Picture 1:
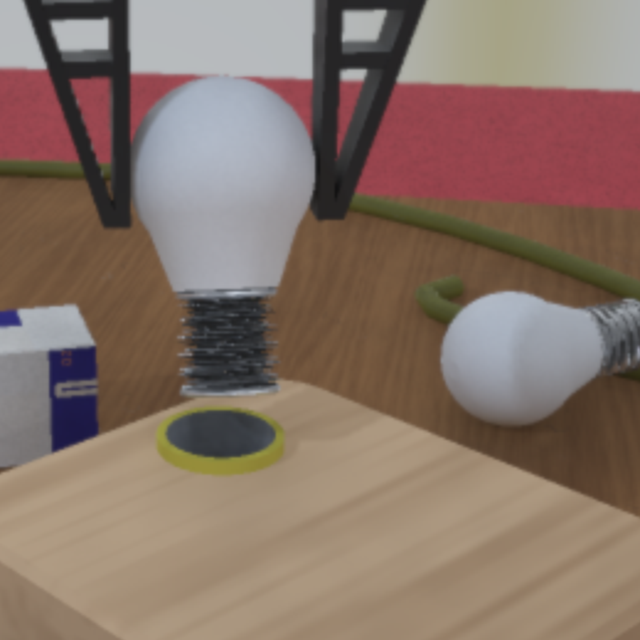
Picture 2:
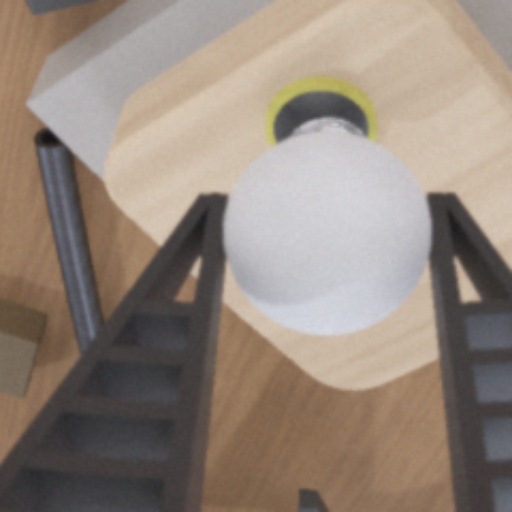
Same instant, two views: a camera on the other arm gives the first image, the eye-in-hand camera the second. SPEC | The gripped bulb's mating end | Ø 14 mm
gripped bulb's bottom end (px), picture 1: [230, 394]
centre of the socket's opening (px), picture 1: [220, 433]
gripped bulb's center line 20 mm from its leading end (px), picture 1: [223, 243]
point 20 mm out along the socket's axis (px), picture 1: [221, 294]
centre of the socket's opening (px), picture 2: [321, 129]
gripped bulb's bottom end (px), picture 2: [328, 160]
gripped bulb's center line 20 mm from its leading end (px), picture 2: [327, 205]
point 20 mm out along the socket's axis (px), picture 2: [320, 214]
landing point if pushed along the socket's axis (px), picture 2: [328, 135]
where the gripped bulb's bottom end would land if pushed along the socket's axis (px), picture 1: [229, 436]

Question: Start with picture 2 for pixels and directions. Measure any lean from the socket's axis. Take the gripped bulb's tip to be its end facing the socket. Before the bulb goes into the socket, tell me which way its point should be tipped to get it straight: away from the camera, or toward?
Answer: Toward

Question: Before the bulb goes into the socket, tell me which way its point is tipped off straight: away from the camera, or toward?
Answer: Away

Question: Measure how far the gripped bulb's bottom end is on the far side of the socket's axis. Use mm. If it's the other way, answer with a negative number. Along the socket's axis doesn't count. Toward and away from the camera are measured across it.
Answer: 1.1

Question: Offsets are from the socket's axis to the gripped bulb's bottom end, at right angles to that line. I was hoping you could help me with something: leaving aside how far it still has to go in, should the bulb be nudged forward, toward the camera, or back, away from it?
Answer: forward

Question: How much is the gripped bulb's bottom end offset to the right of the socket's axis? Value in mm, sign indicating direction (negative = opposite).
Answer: 1.1

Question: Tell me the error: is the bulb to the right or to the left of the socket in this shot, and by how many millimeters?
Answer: To the right, 1.1 millimeters

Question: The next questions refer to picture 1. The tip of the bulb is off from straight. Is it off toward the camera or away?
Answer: toward

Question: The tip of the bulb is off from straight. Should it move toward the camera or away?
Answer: away

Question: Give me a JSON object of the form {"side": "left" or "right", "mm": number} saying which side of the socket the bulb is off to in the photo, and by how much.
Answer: {"side": "right", "mm": 1.3}

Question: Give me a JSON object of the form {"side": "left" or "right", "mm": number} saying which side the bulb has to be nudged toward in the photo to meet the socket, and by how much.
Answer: {"side": "left", "mm": 1.3}
